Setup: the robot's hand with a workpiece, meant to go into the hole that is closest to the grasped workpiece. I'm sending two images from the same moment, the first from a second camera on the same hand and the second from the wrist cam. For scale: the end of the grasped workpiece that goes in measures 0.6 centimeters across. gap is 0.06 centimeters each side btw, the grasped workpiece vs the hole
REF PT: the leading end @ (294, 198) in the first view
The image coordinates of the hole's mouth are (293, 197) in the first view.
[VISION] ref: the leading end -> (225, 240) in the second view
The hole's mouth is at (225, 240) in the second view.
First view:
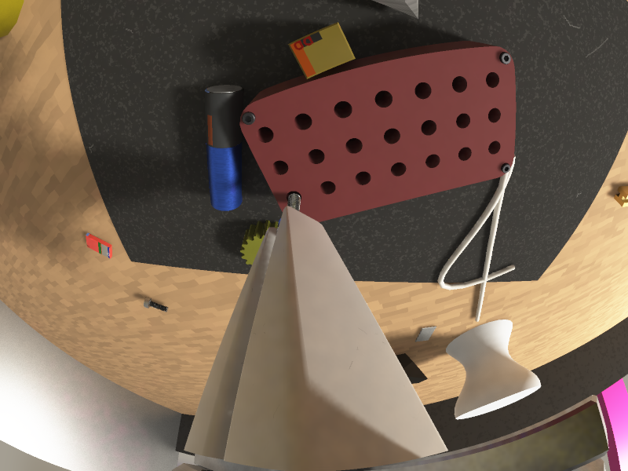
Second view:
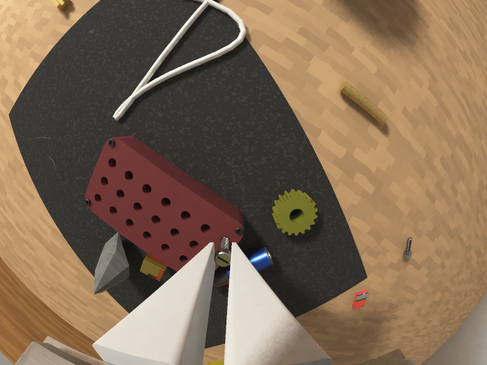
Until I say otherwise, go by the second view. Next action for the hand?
It's lined up and straight, so slide it straight in.
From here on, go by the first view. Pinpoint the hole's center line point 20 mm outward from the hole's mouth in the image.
(290, 224)
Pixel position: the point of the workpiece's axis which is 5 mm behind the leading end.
(293, 204)
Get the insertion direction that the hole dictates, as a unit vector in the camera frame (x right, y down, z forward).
[0.00, -0.66, 0.75]
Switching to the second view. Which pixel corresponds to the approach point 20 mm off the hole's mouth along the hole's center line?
(223, 256)
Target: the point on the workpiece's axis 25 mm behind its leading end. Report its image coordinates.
(223, 259)
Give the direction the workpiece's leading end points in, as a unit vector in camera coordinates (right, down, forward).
[-0.03, -0.23, 0.97]
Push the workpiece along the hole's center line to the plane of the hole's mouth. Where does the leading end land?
(225, 240)
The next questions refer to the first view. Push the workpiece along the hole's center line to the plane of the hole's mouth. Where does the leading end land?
(294, 198)
